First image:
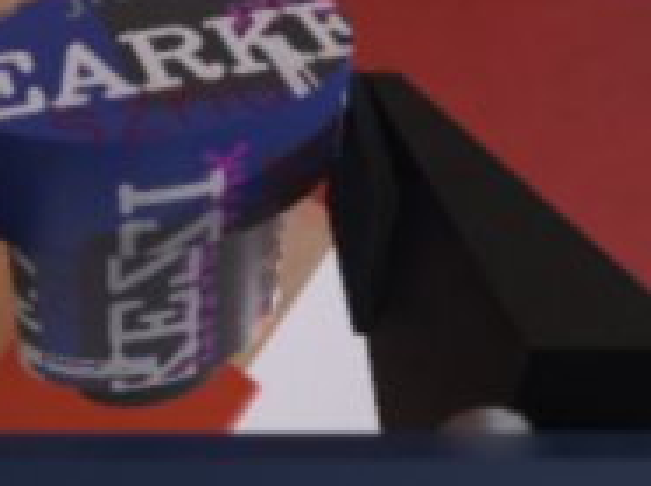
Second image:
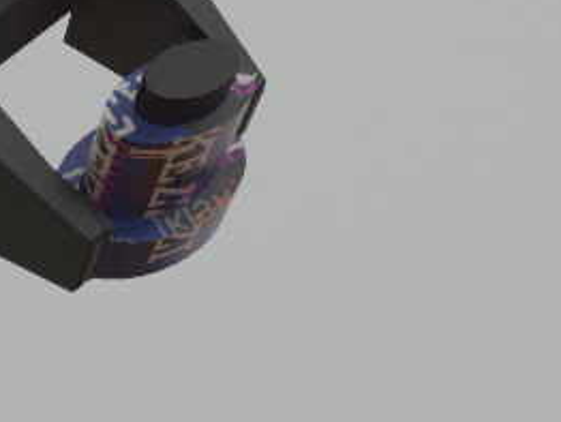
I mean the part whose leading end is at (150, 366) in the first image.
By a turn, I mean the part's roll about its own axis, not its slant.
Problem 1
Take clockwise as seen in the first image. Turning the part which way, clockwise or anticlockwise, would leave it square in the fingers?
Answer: Clockwise
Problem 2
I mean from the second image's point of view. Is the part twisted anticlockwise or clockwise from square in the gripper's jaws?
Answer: Clockwise
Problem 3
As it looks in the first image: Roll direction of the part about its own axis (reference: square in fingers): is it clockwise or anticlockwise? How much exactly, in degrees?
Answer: 17.0° anticlockwise
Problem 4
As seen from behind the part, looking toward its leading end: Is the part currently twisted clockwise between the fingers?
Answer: No
